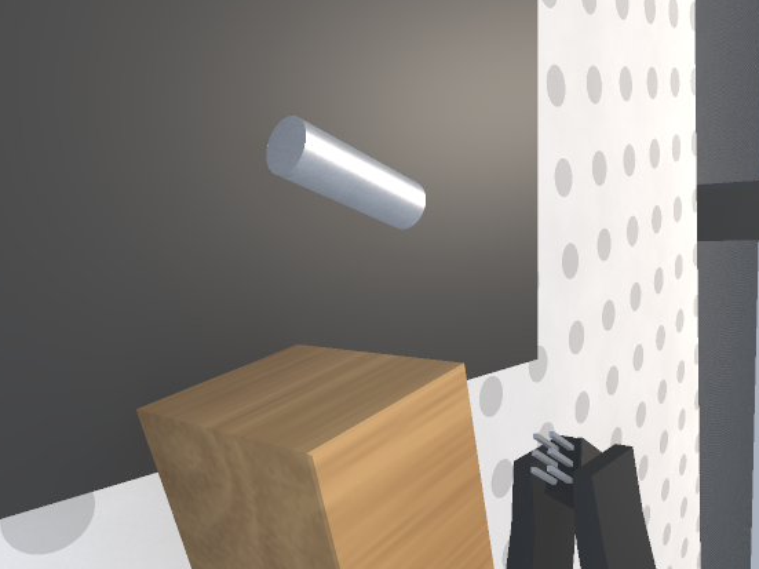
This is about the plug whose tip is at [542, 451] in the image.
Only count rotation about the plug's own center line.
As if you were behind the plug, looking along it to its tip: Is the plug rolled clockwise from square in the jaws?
yes
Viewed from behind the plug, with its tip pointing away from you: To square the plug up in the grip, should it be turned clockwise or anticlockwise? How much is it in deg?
14.4 degrees anticlockwise
